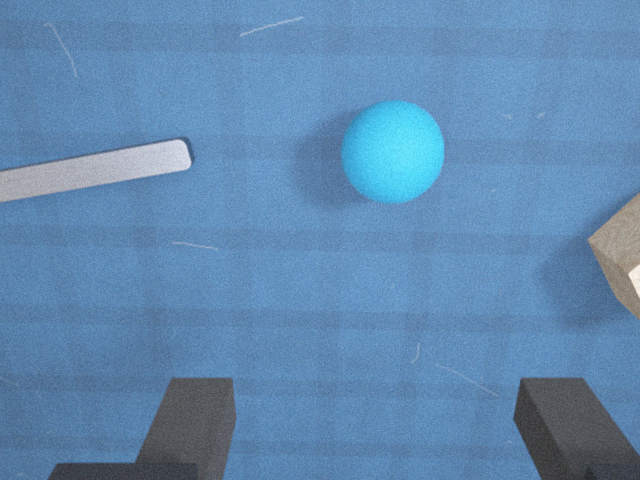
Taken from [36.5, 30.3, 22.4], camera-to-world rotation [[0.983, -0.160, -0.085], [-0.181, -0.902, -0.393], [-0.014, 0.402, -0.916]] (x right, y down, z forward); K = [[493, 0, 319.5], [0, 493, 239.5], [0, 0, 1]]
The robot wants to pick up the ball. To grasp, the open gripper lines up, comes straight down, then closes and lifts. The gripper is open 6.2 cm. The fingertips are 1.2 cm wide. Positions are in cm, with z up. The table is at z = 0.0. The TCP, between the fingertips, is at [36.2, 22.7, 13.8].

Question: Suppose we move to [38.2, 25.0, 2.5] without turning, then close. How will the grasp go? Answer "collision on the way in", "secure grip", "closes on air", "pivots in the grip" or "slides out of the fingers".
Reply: secure grip

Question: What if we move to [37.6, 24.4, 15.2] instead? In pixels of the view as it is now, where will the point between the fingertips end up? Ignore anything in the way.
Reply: [445, 367]

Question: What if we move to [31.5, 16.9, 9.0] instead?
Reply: [256, 444]

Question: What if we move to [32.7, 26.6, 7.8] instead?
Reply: [227, 177]

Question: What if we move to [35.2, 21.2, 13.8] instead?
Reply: [342, 452]
